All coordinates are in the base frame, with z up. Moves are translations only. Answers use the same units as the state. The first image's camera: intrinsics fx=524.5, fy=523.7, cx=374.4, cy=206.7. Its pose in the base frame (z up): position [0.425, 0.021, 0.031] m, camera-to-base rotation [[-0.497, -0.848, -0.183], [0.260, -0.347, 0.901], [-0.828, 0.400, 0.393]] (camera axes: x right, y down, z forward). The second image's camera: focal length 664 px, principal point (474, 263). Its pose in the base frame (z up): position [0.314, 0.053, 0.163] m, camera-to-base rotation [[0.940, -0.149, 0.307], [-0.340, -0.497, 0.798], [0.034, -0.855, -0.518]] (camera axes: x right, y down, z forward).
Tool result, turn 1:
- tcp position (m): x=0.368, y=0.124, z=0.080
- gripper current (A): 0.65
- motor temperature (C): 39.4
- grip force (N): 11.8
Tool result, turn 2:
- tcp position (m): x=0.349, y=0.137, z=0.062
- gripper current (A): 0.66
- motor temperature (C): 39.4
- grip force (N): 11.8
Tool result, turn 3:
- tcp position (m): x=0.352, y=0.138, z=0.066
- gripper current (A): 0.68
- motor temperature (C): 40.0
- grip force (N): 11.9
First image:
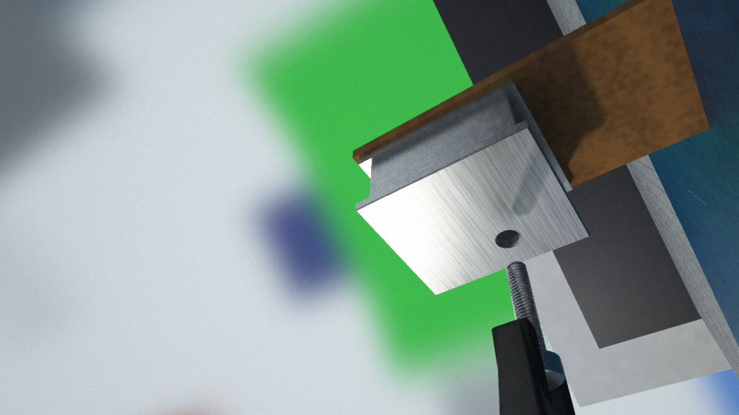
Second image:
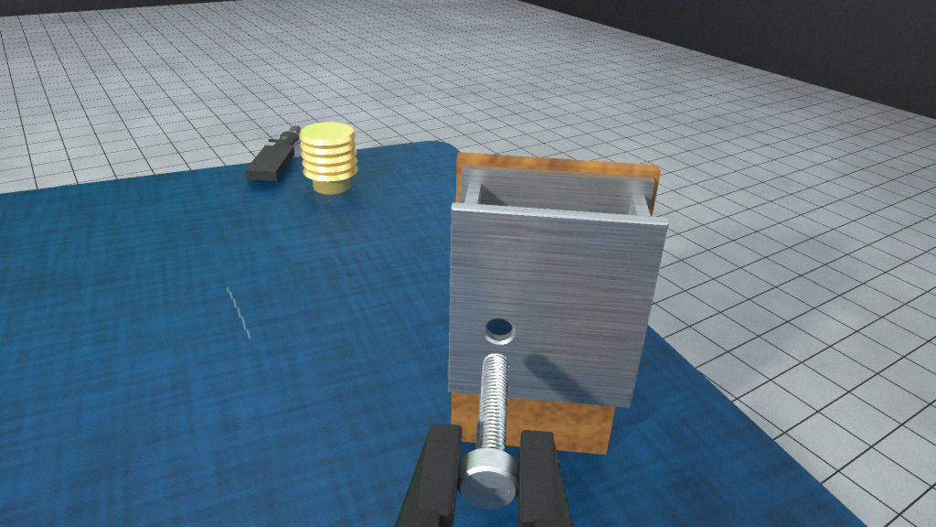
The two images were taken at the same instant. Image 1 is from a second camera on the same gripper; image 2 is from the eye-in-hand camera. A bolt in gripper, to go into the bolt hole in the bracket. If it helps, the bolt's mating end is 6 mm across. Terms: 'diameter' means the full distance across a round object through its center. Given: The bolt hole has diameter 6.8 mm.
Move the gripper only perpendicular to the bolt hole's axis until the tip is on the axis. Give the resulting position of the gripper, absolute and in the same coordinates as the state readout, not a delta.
x=0.352, y=0.138, z=0.066

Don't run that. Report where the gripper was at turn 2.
x=0.349, y=0.137, z=0.062

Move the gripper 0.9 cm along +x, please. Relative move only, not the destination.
x=0.009, y=0.000, z=0.000
